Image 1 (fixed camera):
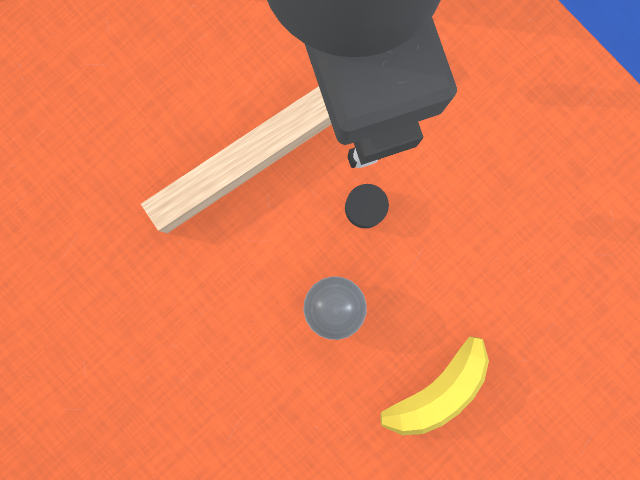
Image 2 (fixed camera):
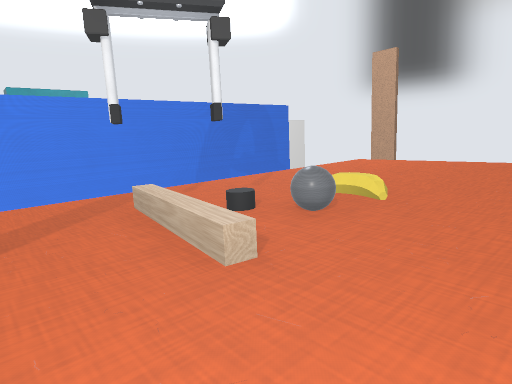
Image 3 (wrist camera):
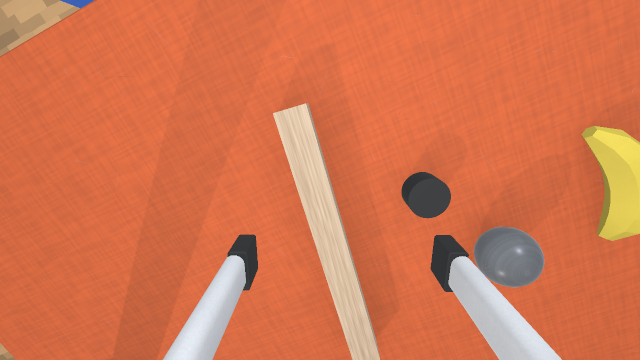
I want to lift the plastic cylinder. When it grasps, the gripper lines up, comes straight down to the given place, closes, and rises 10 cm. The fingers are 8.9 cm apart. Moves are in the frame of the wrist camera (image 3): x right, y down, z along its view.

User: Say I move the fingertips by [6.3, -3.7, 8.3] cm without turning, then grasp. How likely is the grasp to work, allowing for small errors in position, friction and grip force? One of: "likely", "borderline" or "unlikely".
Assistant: likely

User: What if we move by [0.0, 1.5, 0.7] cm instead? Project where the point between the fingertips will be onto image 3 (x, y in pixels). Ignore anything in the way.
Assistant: [343, 276]

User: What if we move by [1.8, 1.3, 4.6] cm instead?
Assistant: [364, 253]

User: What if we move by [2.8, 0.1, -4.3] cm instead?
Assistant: [433, 286]

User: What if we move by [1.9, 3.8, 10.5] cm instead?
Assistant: [354, 264]

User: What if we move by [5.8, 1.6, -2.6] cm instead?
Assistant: [488, 306]

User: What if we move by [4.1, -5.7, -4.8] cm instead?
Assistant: [478, 121]

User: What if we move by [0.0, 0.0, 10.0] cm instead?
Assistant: [334, 222]
